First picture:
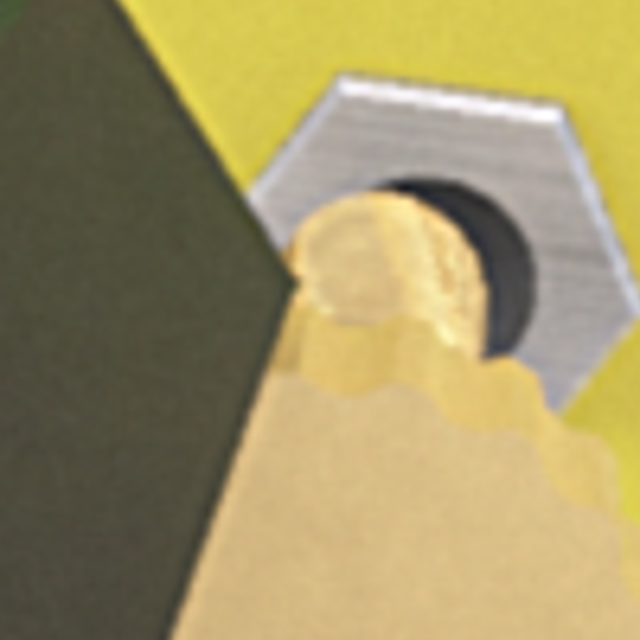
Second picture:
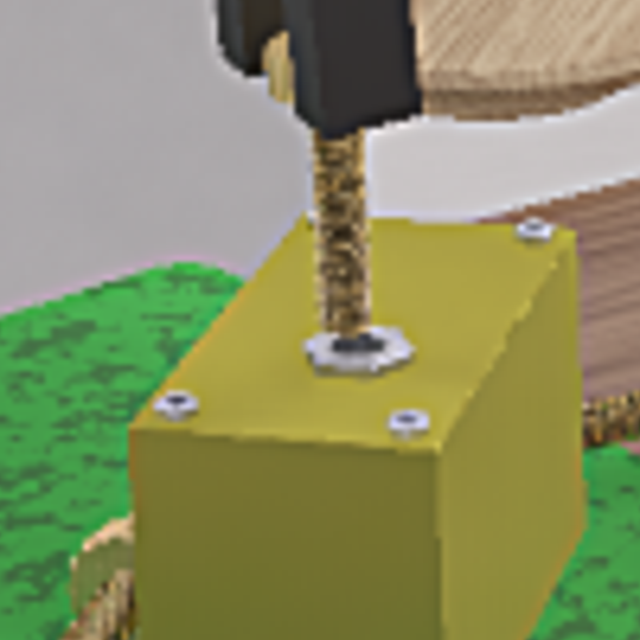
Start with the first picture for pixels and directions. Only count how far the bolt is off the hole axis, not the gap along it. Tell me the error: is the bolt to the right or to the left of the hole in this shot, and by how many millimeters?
To the left, 2 millimeters
